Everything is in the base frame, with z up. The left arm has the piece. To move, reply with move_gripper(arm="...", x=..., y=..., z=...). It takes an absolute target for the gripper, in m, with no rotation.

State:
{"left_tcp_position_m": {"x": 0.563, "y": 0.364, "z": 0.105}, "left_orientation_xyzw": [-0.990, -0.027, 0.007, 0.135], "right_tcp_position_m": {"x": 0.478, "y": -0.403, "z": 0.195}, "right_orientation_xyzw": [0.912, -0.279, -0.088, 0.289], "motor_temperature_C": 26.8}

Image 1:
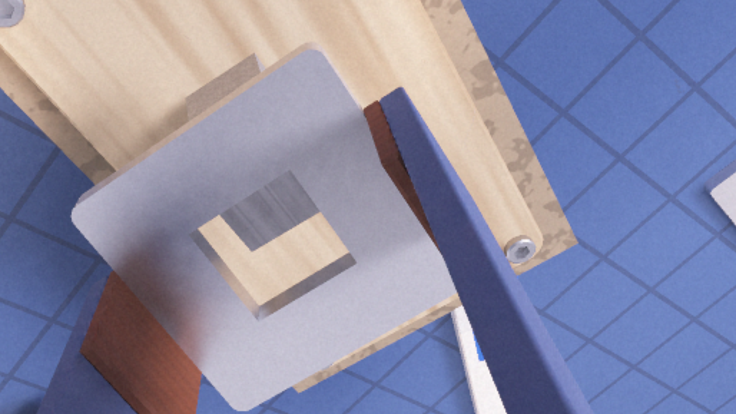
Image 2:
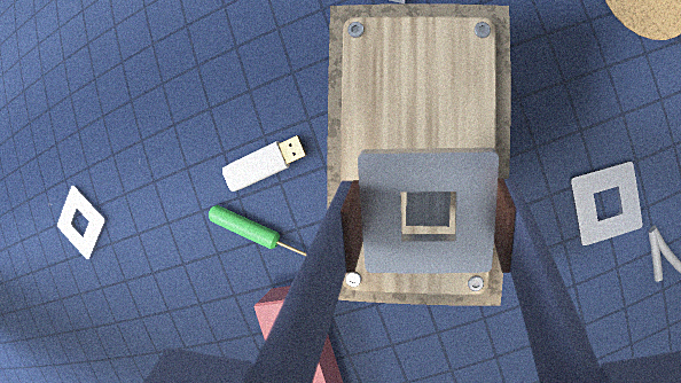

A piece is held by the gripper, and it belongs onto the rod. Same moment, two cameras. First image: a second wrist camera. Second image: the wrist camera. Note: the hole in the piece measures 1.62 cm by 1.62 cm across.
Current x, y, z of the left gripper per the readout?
{"x": 0.563, "y": 0.364, "z": 0.105}
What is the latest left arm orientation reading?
[-0.990, -0.027, 0.007, 0.135]
